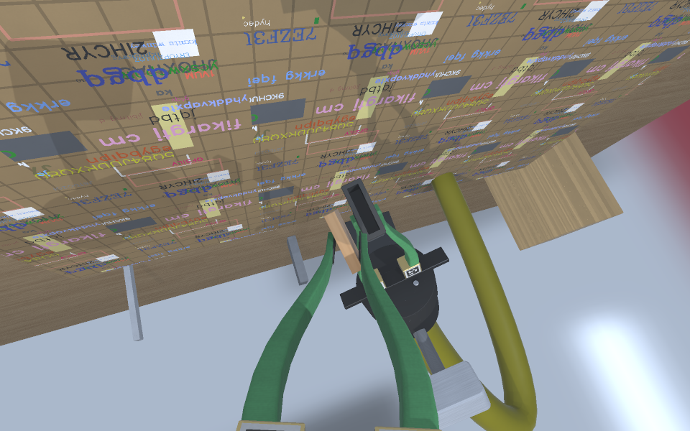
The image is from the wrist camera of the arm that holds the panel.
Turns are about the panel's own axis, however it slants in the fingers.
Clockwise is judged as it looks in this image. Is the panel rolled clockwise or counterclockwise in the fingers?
counterclockwise

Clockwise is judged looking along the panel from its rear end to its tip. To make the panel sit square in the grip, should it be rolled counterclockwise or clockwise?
clockwise

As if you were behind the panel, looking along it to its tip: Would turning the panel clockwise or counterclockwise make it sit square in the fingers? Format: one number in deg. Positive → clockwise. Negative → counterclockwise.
28.7
